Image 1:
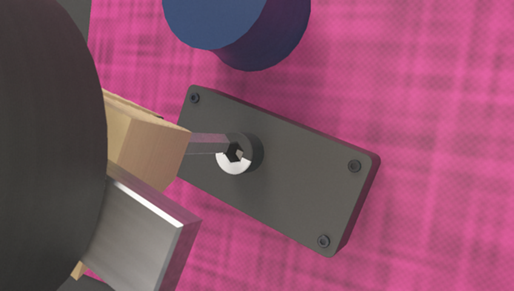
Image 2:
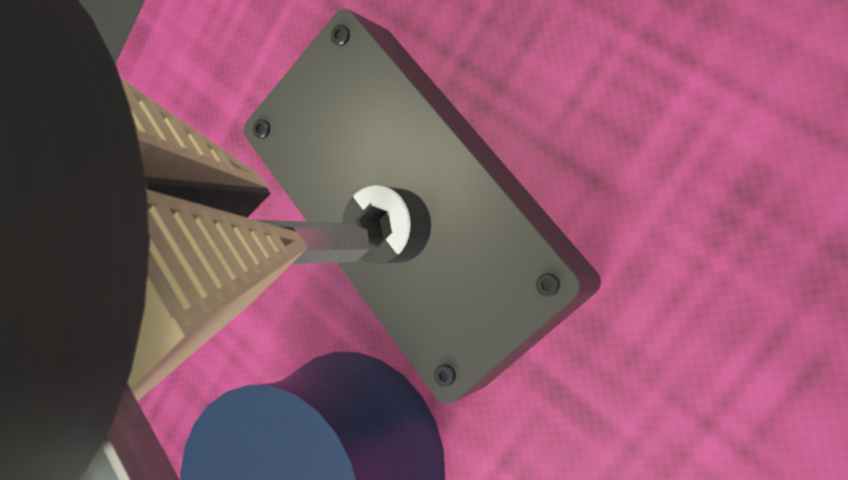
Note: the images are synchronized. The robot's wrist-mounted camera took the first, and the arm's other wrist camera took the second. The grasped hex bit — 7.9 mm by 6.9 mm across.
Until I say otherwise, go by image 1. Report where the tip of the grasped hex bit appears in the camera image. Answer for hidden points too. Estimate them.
(221, 143)
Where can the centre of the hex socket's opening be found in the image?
(233, 152)
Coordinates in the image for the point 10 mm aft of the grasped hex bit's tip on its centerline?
(206, 143)
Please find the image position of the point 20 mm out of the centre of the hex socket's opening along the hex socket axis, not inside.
(204, 153)
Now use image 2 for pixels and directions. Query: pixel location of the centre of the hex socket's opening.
(374, 224)
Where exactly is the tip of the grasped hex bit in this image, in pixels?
(355, 242)
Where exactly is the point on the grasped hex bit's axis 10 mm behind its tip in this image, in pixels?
(327, 242)
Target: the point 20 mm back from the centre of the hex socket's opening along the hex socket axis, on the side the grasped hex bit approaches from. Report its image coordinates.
(320, 222)
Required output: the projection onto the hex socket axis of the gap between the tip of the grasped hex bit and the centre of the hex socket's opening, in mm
6.7 mm
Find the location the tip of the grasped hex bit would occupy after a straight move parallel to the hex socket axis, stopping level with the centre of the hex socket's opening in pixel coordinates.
(372, 242)
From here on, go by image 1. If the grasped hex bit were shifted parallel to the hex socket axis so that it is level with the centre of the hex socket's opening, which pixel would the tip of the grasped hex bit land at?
(230, 143)
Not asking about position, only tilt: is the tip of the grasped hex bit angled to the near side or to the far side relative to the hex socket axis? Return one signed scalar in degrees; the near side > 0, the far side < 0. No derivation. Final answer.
0
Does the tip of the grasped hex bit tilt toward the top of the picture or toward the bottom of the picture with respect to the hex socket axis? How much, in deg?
0°
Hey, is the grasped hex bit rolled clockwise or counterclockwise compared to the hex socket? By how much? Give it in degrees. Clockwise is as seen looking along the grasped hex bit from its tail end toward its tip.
clockwise, 2°
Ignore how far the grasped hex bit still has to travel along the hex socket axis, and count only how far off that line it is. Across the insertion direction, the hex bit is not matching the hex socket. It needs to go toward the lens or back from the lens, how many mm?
Toward the lens, 1.1 mm.
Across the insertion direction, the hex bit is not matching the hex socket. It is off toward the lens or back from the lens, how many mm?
Back from the lens, 1.1 mm.
